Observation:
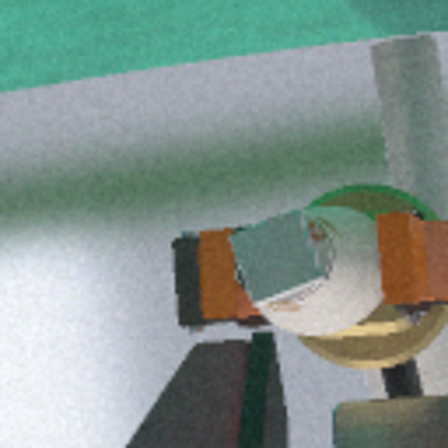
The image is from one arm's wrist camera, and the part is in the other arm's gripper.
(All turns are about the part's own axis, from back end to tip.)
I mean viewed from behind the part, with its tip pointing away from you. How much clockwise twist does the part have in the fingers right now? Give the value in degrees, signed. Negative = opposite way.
16.2
